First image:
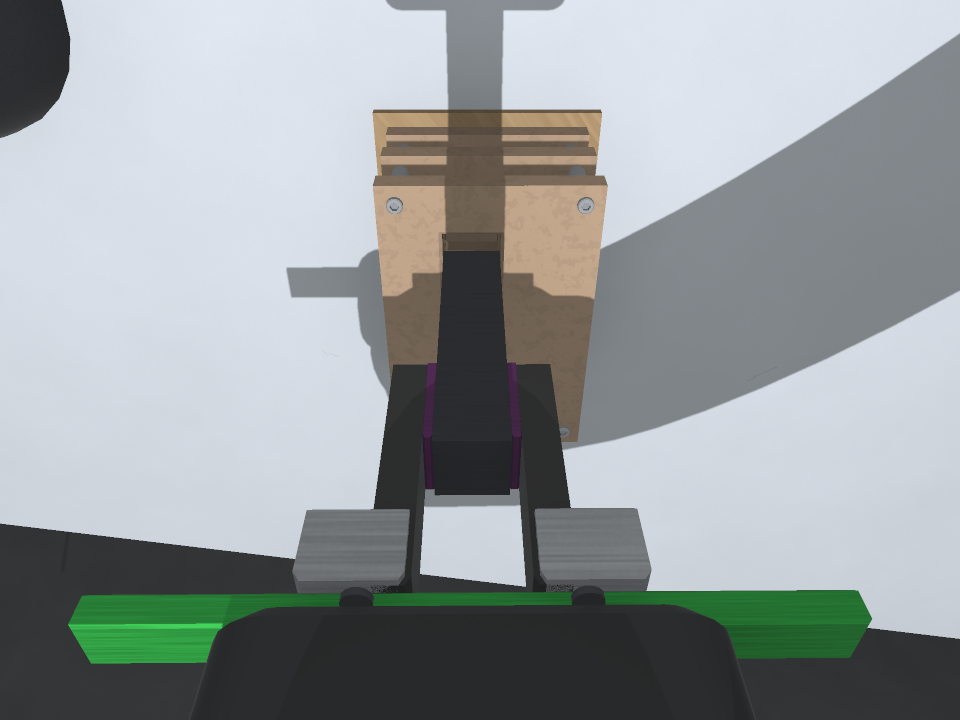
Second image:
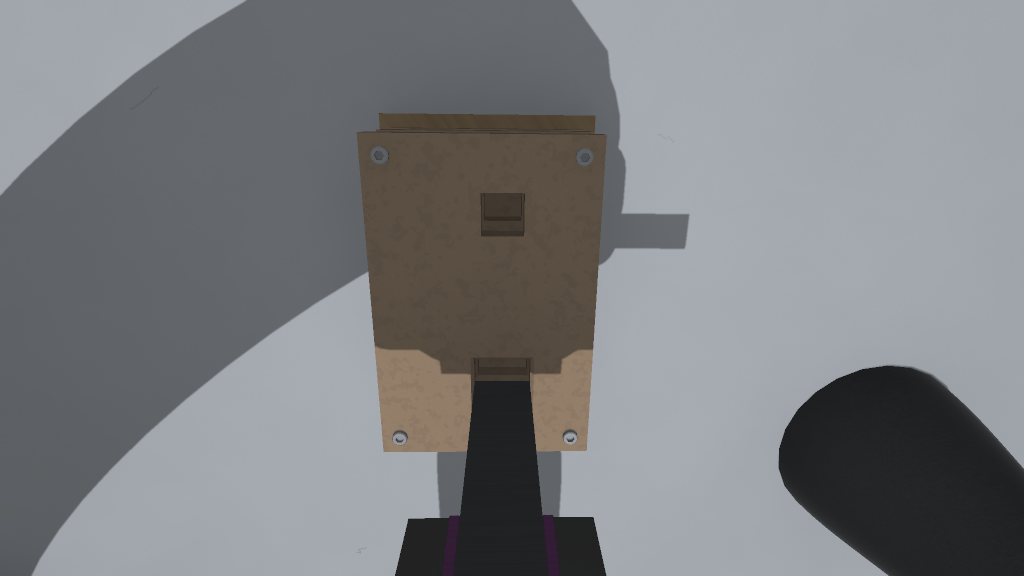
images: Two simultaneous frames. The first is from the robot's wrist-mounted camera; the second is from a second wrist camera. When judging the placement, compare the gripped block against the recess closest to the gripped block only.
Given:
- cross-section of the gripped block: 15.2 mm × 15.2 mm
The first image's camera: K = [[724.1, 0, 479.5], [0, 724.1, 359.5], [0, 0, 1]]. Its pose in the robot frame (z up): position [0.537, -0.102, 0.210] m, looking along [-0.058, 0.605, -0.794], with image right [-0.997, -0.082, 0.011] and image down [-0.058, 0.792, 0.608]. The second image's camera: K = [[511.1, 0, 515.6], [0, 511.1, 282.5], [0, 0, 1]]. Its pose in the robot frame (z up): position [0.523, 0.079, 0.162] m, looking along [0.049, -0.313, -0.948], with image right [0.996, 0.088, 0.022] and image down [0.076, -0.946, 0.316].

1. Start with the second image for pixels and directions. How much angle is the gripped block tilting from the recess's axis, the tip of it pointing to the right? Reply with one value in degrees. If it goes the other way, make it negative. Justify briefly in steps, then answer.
Tip at (502, 405)
50 mm back along its center line: (501, 549)
If it were straight, that would be at (501, 549)
The difference has a component of 0.0 px to the right
At about 5.33 px/mm, that's 0.0 / 5.33 = 0.0 mm
Its rear end leans asin(0.0 / 50) = 0° that way
Answer: 0
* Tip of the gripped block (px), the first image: (471, 274)
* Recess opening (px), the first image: (471, 261)
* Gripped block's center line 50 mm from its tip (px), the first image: (471, 391)
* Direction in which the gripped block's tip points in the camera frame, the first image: [-0.01, -0.61, 0.79]
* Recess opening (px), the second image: (502, 385)
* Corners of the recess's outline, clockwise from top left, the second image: (473, 360), (530, 360), (529, 409), (474, 410)
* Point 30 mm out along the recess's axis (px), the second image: (501, 448)
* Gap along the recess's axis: 9.1 mm
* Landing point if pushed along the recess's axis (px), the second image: (502, 388)
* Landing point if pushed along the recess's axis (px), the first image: (471, 258)
